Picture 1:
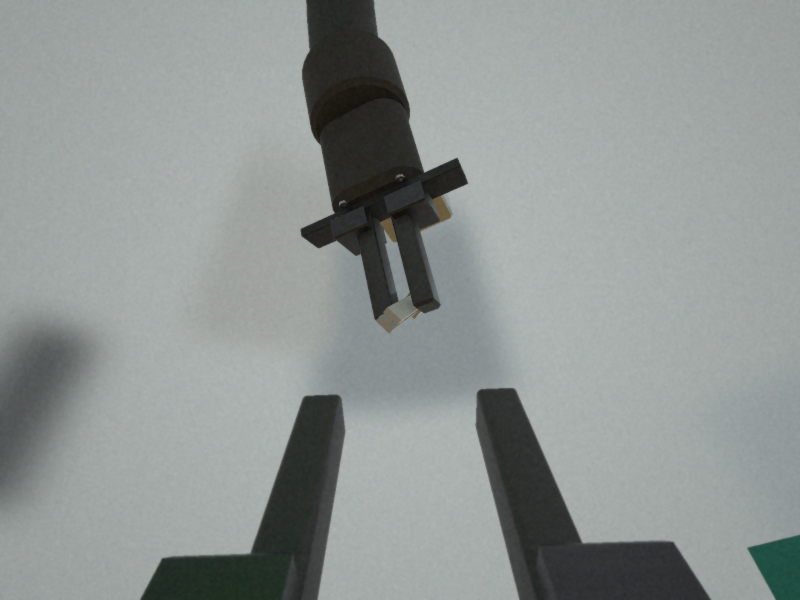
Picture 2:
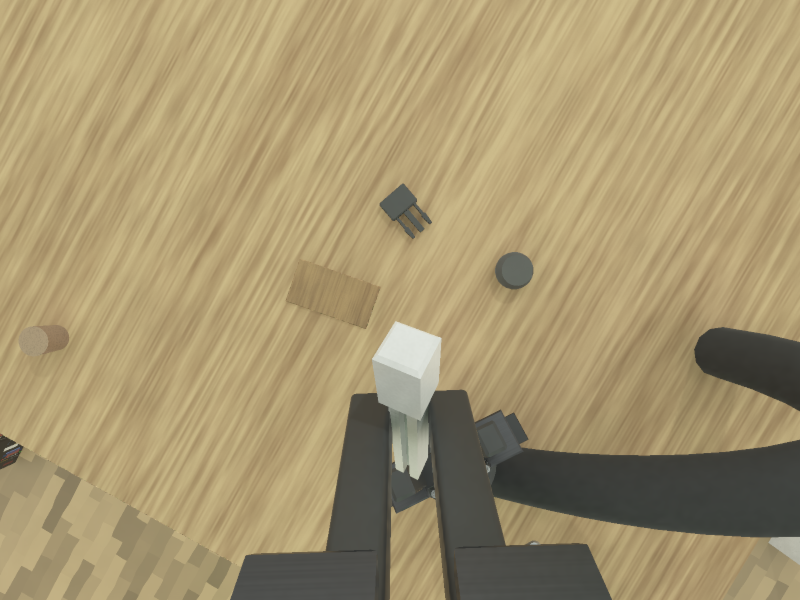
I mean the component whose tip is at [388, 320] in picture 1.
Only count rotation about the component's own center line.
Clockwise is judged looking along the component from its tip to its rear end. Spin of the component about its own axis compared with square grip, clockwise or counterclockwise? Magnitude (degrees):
Counterclockwise, 28°
